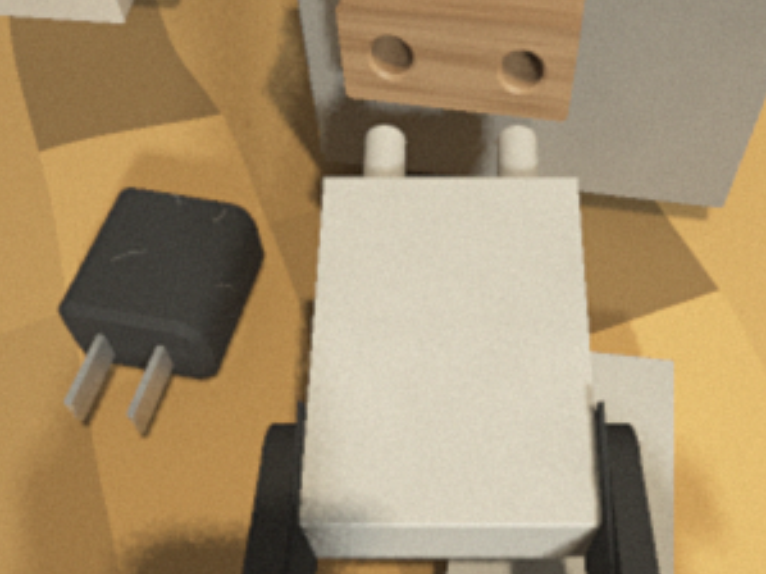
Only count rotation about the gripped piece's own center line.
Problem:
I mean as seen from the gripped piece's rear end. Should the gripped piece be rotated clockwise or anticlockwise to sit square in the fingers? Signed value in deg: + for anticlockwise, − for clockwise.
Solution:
0
